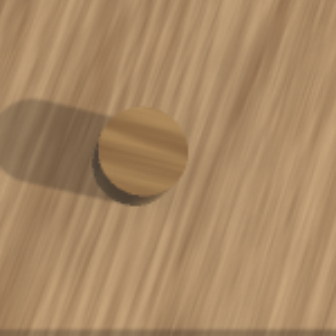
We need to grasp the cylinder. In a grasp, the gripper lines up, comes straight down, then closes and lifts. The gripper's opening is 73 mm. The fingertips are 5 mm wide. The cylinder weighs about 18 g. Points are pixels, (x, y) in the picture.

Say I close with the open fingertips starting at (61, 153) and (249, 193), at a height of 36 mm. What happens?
The fingers miss it, and close on air.
